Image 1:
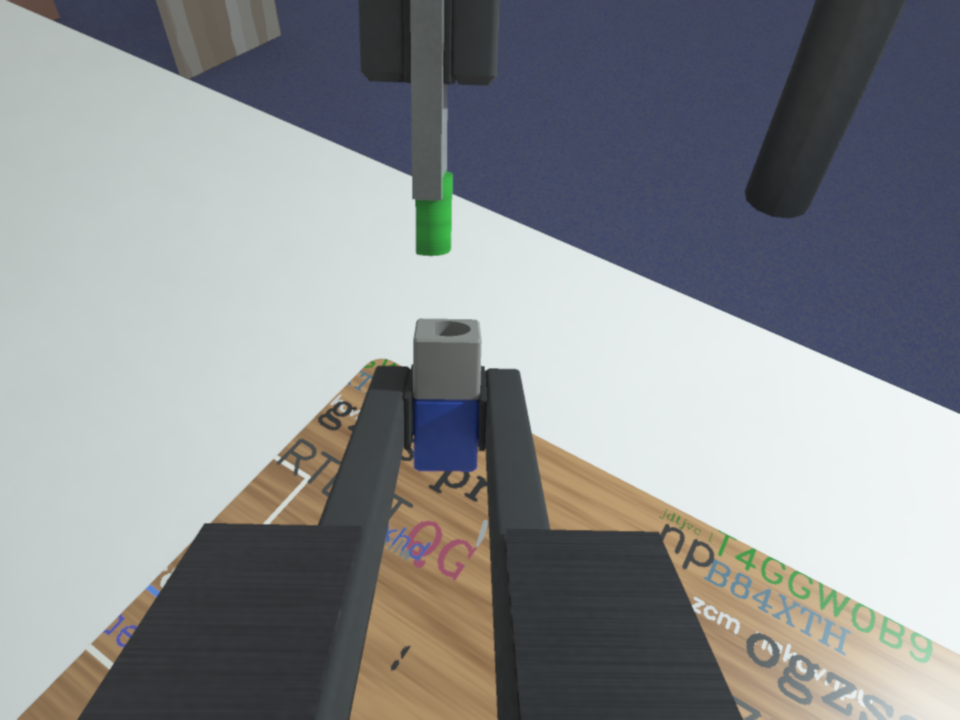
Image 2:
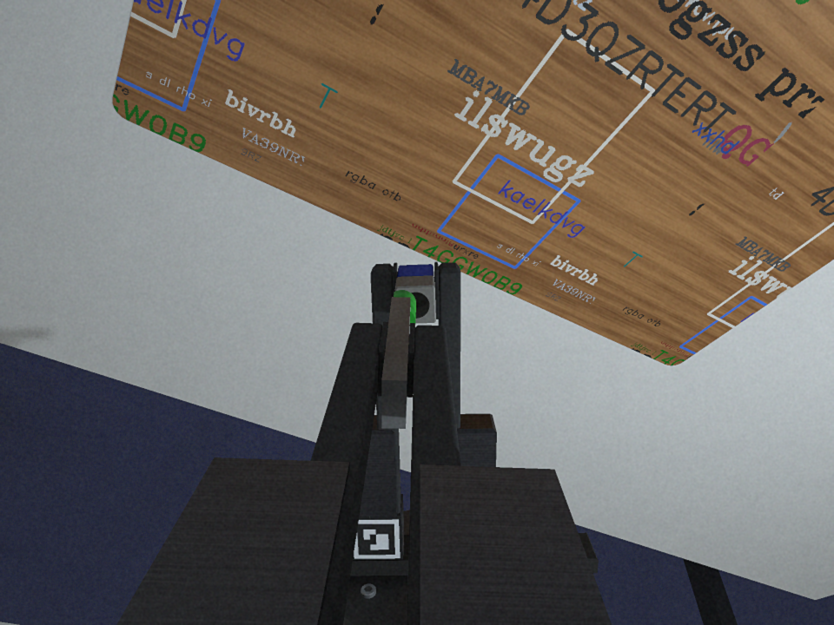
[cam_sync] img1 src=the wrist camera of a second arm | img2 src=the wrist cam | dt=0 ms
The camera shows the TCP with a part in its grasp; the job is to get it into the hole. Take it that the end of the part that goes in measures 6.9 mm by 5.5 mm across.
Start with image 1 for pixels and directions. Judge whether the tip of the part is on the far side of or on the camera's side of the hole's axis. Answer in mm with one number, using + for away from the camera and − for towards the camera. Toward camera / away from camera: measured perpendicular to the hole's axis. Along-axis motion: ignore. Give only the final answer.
+4.8

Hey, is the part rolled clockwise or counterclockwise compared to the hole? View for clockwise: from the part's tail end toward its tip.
clockwise

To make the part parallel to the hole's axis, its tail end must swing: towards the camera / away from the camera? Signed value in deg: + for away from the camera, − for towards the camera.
+4

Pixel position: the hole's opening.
(447, 328)

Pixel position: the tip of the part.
(429, 250)

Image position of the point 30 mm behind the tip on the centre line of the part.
(430, 45)

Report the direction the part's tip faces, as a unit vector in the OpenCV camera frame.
[-0.03, 0.90, 0.43]

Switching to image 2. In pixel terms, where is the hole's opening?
(415, 305)

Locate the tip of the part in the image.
(402, 302)

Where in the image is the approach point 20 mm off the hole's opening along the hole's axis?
(415, 332)

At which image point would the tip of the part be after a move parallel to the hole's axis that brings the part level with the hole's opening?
(403, 288)

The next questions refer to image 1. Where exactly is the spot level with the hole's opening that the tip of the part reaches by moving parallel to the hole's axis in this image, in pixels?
(429, 318)
